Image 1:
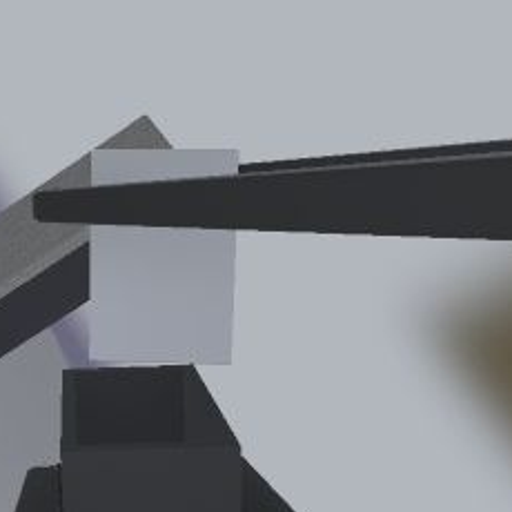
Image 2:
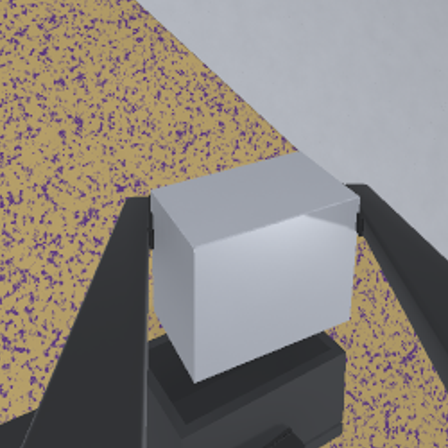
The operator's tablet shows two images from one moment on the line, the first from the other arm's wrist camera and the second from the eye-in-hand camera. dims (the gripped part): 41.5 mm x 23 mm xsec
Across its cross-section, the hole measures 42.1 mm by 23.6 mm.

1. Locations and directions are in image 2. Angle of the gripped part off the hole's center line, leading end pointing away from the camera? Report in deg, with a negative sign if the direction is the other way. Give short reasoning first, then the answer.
Leading end at (250, 316)
30 mm back along its center line: (253, 210)
If it were straight, that would be at (250, 207)
The difference has a component of 2.8 px toward the camera
At about 2.42 px/mm, that's 2.8 / 2.42 = 1.2 mm
Its tail end leans asin(1.2 / 30) = 2° that way, so its leading end points away from the camera
So: 2
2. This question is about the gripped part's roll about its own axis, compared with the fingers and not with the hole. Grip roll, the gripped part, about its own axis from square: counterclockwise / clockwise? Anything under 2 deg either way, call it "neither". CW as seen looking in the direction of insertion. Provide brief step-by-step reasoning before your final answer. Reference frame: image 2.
Across its leading end, its midline runs from (172, 345) to (320, 290)
Square in the fingers, that would run from (165, 319) to (334, 313)
So it's rolled about 22° counterclockwise
So: Counterclockwise
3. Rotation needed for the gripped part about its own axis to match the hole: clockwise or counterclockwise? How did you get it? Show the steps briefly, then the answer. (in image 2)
Across its leading end, its midline runs from (172, 345) to (320, 290)
Matched to the hole, that would run from (175, 350) to (316, 286)
So it's rolled about 4° clockwise
So: Counterclockwise
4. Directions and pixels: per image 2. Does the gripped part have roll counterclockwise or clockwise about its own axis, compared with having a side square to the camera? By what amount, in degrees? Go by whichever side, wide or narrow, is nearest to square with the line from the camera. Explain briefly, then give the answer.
Across its leading end, its midline runs from (172, 345) to (320, 290)
Square to the camera, that would run from (166, 308) to (337, 324)
So it's rolled about 32° counterclockwise
So: Counterclockwise, 32 deg
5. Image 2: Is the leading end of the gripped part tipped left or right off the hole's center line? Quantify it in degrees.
Left, 1 deg
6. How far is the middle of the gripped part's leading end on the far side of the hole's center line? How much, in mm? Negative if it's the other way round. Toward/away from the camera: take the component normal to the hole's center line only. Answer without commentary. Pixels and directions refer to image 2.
-2.2
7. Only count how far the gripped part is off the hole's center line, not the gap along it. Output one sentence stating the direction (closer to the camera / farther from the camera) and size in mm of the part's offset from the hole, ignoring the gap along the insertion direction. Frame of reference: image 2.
The part is 2.2 mm closer to the camera.
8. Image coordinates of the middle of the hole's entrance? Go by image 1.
(137, 401)
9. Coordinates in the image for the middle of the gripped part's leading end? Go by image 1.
(155, 333)
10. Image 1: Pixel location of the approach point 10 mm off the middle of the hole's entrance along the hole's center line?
(135, 350)
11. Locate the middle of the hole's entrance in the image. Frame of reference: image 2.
(235, 351)
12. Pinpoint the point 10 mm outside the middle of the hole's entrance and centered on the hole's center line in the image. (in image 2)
(235, 317)
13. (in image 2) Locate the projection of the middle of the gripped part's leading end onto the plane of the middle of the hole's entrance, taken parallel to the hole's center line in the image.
(250, 358)
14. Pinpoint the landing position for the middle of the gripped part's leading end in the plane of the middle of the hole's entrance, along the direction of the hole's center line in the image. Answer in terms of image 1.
(156, 397)
